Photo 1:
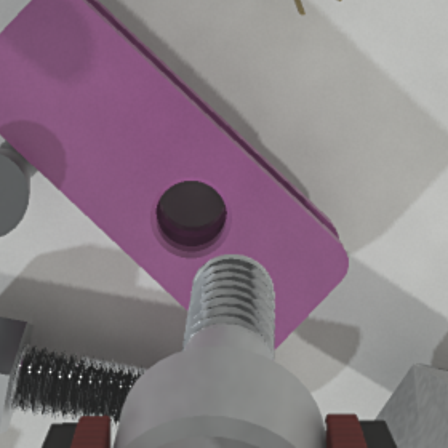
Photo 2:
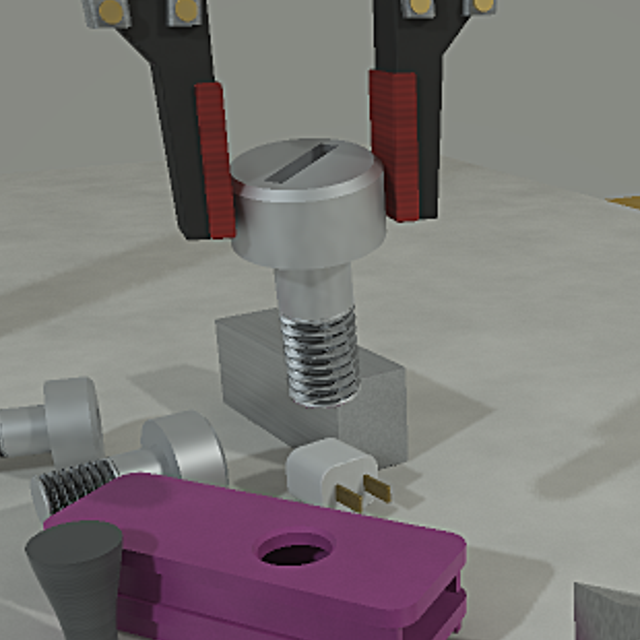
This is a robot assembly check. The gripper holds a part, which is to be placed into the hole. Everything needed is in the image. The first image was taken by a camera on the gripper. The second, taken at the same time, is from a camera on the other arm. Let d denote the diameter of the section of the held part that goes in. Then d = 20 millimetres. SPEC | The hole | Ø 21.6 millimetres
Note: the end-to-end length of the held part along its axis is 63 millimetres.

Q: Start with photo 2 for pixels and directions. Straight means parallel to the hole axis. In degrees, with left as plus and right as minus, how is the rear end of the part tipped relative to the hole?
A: +2°

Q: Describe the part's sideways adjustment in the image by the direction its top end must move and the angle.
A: Right, 2°

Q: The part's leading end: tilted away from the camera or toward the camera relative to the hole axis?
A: away

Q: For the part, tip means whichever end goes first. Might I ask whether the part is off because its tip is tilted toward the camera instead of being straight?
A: No

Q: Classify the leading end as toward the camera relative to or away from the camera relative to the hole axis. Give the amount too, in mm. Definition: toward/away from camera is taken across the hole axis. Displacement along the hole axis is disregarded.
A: away, 0.9 mm
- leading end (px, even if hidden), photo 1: (233, 288)
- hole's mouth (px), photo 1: (191, 217)
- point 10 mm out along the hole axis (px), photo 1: (190, 229)
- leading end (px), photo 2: (324, 391)
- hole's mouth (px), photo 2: (294, 545)
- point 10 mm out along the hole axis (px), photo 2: (291, 514)
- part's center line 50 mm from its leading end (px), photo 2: (307, 214)
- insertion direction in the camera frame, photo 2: [0.02, 0.90, 0.43]
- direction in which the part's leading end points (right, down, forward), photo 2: [0.03, 0.79, 0.61]
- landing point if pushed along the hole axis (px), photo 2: (334, 540)
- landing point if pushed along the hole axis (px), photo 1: (229, 222)
